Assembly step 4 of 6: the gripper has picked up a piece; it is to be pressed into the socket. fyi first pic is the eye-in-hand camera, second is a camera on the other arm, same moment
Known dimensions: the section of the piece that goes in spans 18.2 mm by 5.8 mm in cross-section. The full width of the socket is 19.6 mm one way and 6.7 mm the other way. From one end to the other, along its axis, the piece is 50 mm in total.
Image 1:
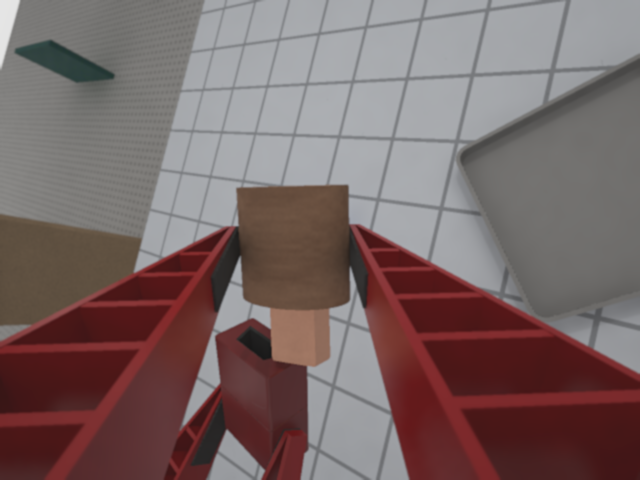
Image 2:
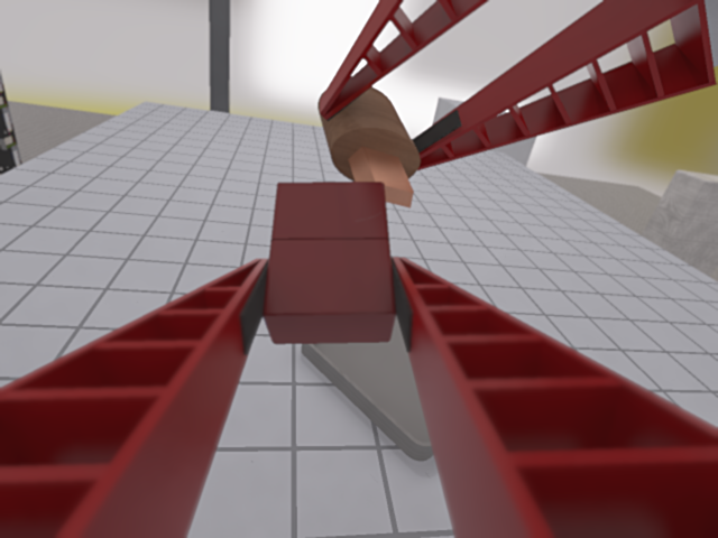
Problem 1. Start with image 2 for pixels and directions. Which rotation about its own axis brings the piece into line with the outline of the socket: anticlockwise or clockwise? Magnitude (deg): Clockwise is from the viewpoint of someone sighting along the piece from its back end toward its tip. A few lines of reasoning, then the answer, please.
Across its tip, its midline runs from (366, 189) to (414, 201)
Matched to the socket, that would run from (363, 198) to (417, 192)
So it's rolled about 24° anticlockwise
Final answer: 24° clockwise

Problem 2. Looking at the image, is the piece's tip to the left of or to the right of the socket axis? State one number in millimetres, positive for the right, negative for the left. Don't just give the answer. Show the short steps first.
Tip at (391, 195), socket at (331, 201)
Gap along the axis ≈ 3.3 mm
Pushed straight in, it lands at (391, 203)
Its miss has a component of 60.0 px to the right
Scale that way ≈ 3.43 px/mm
Offset = 60.0 / 3.43 = 17.5 mm
Final answer: 17.5

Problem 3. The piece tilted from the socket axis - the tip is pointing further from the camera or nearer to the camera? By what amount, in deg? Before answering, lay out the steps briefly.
Tip at (391, 195)
30 mm back along its center line: (369, 140)
If it were straight, that would be at (384, 130)
The difference has a component of 8.2 px further from the camera
At about 2.41 px/mm, that's 8.2 / 2.41 = 3.4 mm
Its back end leans asin(3.4 / 30) = 7° that way, so its tip points nearer to the camera
Final answer: 7° nearer

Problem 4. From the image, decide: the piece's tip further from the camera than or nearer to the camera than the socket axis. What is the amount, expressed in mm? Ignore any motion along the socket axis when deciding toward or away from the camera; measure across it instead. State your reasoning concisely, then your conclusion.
Image 2: tip at (391, 195), socket at (331, 201)
Image 1: tip at (297, 359), socket at (259, 343)
Let g be the gap along the axis, d the offset away from image 2's camera, and s the offset to the right in image 2
s ≈ 17.5 mm
In image 2 it looks 2.0 mm out along the axis: 0.73 g - 0.68 d + 0.07 s = 2.0
In image 1 it looks -5.6 mm out along the axis: 0.81 g + 0.29 d - 0.51 s = -5.6
Solving: g = 3.3 mm, d = 2.4 mm
Final answer: 2.4 mm further
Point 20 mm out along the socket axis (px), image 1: (255, 289)
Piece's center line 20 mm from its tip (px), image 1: (295, 293)
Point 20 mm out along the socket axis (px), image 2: (331, 154)
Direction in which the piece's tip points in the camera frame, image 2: [0.20, 0.74, -0.64]
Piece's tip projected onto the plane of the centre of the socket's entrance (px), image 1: (298, 368)
